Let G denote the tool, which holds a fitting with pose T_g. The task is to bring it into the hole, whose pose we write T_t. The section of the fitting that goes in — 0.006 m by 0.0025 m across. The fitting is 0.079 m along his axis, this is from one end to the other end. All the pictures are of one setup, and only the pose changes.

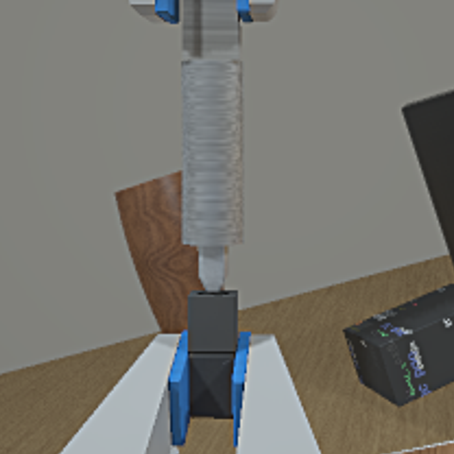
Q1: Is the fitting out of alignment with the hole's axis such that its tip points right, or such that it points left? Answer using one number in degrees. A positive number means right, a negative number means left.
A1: 0

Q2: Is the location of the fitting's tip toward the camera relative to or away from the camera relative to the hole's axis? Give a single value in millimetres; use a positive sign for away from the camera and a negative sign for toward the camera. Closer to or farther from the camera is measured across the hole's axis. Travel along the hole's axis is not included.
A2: 0.0

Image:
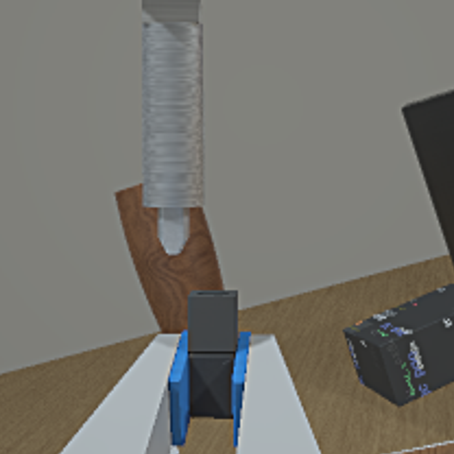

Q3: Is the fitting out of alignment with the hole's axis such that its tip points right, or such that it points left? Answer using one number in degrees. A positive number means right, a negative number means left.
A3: 0

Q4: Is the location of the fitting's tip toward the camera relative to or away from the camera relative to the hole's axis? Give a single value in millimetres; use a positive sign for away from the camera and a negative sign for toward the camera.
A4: 1.3

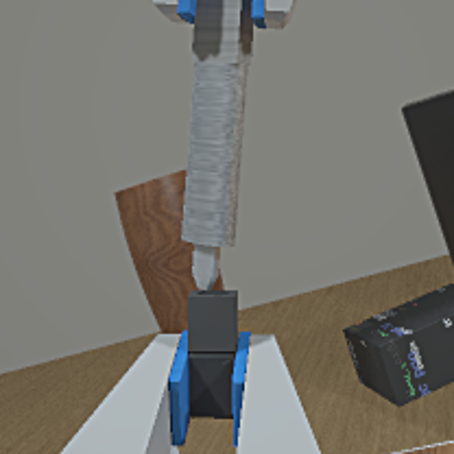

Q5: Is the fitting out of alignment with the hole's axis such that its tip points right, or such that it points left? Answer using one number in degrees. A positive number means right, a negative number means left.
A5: -4

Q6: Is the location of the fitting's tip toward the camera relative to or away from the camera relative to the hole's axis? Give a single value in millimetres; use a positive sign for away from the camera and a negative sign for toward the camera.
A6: 2.4

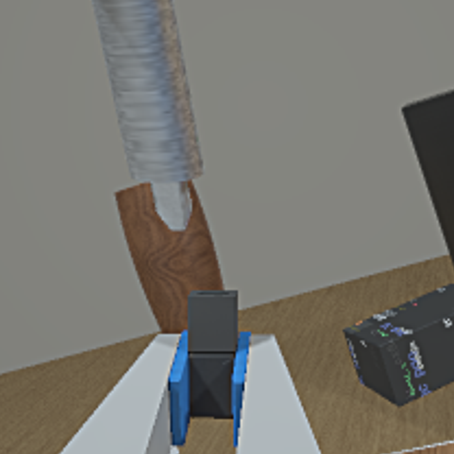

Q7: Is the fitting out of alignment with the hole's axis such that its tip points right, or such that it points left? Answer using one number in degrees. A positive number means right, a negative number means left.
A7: 9

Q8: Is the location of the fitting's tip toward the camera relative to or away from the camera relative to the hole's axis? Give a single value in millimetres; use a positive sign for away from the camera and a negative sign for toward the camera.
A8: -29.4

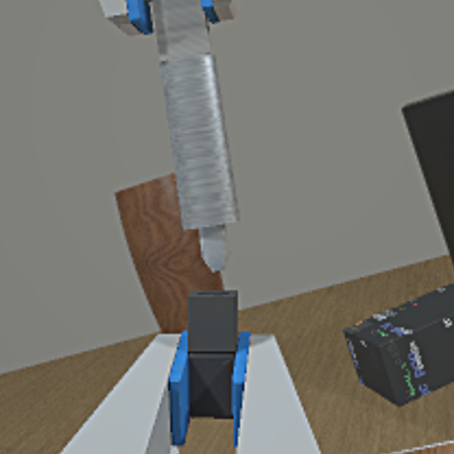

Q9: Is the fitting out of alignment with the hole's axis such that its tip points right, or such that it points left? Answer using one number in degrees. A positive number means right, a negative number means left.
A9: 8

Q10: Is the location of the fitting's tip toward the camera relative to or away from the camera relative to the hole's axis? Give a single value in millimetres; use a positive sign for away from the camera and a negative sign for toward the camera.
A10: 8.8

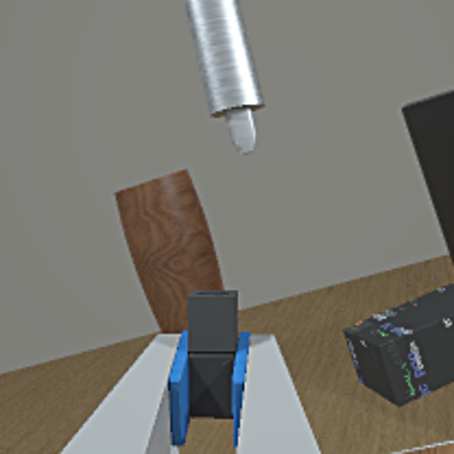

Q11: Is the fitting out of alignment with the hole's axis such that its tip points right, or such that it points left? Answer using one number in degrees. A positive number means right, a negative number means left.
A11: 12

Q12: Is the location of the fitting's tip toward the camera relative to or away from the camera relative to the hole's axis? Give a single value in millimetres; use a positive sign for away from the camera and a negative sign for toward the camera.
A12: 7.7

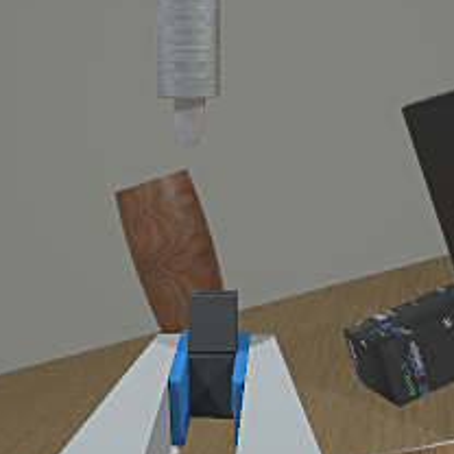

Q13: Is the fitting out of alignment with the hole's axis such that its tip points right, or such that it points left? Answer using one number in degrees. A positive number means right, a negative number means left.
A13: 0

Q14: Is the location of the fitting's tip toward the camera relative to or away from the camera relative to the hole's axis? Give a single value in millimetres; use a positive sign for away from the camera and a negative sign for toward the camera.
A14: -4.5

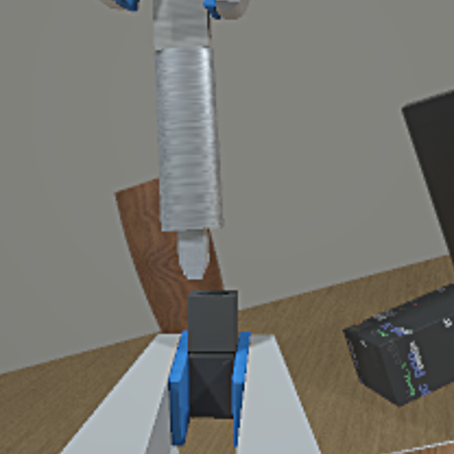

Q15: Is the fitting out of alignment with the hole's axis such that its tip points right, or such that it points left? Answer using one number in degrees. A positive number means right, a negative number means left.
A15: 3

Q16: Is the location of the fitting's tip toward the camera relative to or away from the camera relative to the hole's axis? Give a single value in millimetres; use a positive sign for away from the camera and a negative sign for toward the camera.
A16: -2.9
